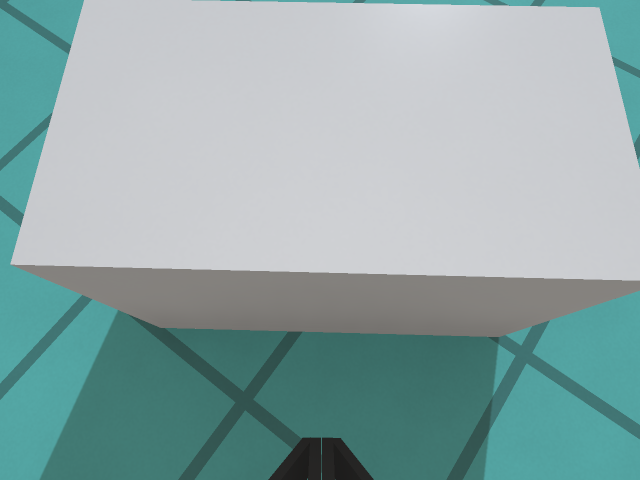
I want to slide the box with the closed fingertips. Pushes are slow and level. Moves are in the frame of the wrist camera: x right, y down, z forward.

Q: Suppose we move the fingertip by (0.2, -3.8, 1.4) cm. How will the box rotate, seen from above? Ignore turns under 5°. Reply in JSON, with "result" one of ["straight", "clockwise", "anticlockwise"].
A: {"result": "straight"}
